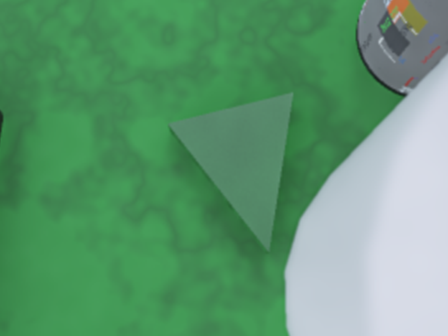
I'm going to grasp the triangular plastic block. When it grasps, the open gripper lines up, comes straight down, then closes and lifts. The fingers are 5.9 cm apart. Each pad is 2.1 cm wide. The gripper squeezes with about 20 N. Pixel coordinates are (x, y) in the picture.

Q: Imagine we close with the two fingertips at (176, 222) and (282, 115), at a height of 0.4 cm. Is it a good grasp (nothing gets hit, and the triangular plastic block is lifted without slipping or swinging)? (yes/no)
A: no
